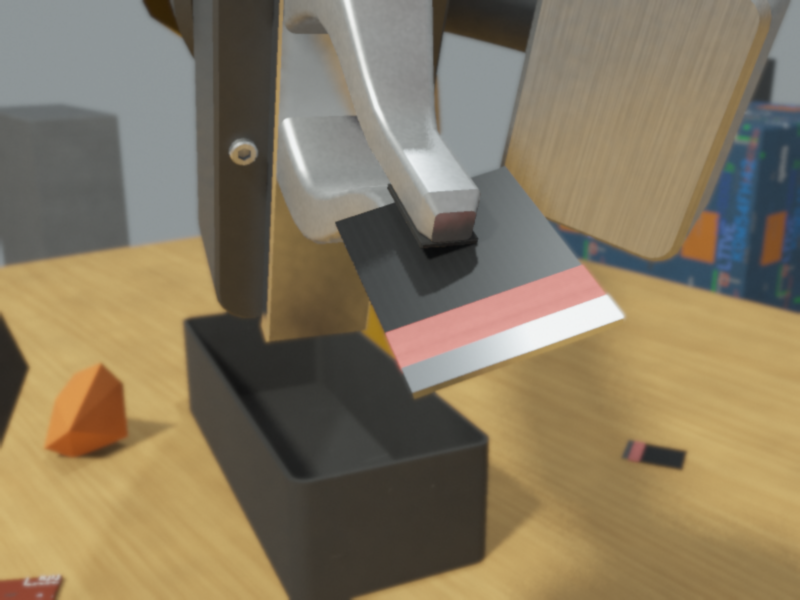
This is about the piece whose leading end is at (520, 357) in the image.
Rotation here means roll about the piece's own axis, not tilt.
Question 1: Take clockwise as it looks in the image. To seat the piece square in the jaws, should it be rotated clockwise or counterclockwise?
Clockwise
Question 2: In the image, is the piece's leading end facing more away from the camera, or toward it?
Toward
